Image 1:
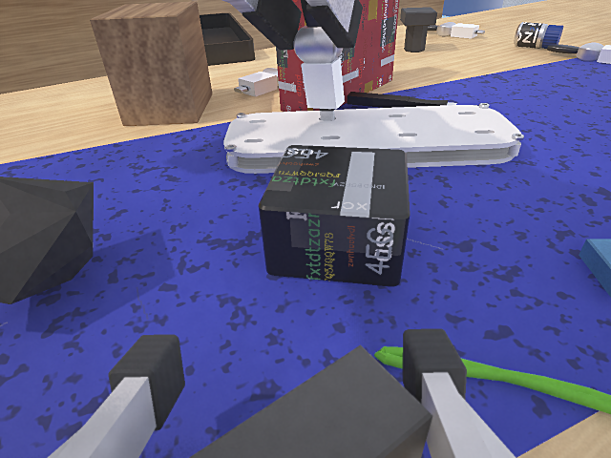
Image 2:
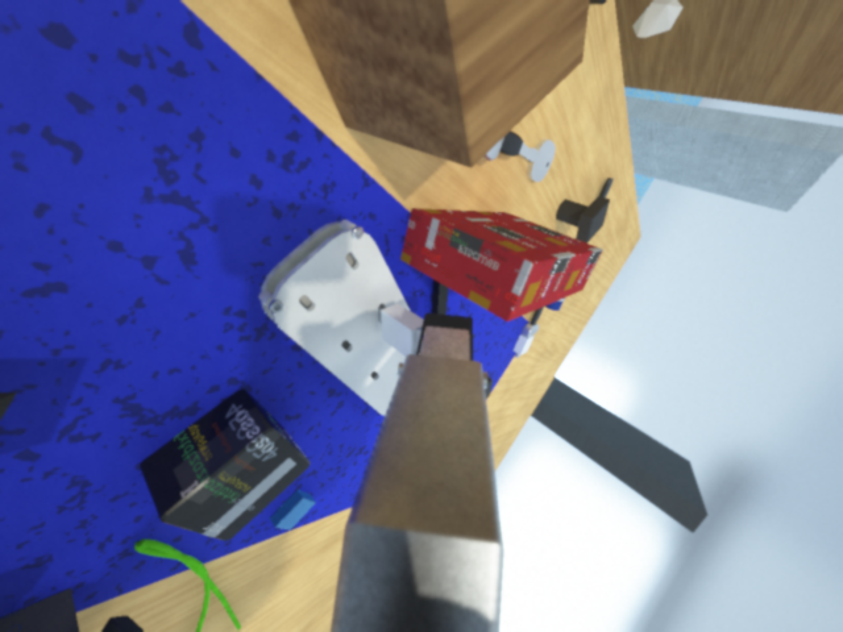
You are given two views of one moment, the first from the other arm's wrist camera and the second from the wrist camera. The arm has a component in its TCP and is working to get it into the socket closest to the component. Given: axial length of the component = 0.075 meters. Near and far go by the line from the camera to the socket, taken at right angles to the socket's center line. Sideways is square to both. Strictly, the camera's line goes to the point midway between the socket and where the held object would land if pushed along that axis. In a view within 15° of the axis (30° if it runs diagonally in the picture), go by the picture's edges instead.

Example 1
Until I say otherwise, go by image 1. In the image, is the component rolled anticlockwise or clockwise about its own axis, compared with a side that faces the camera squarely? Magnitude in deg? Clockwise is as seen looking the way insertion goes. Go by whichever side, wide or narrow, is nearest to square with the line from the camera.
Hard to tell from this view: somewhere between 53° clockwise and 23° clockwise. I'd look again from closer, or from another side.
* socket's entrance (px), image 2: (383,309)
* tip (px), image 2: (380,314)
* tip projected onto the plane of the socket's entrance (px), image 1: (327,120)
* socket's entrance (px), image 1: (327,118)
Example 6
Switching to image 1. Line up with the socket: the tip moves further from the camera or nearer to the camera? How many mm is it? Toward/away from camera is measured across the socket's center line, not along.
3 mm further
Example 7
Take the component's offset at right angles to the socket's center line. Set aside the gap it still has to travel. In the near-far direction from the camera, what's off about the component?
It's too near the camera.
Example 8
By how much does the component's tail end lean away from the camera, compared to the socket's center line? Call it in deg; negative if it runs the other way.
-1
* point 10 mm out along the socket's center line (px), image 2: (395,318)
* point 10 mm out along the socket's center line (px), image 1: (327,101)
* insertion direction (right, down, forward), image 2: [-0.70, -0.48, 0.52]
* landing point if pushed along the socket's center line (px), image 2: (379,313)
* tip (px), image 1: (327,119)
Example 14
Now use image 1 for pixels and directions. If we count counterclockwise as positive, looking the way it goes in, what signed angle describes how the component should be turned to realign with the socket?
29°
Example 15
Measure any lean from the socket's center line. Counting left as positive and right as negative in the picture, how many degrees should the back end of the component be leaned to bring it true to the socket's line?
-7°
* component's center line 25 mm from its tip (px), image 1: (322,75)
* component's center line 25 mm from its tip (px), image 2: (409,335)
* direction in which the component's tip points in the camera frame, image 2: [-0.67, -0.42, 0.62]
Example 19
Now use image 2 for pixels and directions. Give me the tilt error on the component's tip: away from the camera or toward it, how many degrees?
Away from the camera, 7°
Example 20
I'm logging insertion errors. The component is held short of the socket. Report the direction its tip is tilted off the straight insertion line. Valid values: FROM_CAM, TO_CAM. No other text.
FROM_CAM
